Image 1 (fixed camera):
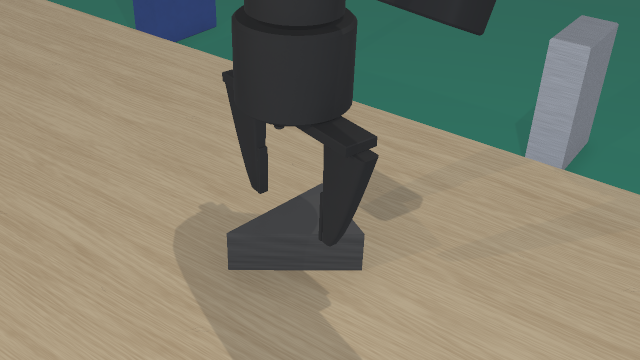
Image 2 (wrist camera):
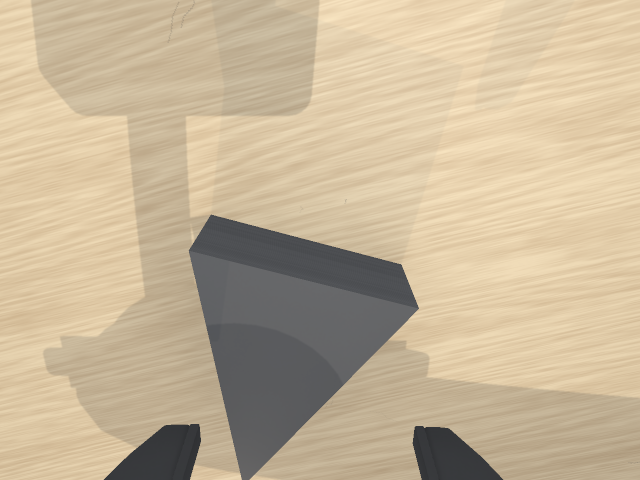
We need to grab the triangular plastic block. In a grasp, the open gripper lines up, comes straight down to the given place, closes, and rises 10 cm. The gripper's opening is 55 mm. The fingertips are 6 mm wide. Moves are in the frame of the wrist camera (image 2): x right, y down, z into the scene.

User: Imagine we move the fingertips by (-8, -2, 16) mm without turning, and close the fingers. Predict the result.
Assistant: It's held firmly, and lifts cleanly.
